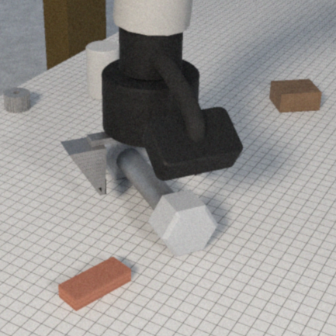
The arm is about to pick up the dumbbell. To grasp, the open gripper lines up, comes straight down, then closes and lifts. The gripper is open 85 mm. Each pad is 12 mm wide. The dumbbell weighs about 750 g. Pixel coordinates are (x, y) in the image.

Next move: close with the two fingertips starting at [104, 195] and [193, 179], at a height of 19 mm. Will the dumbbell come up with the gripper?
Yes.
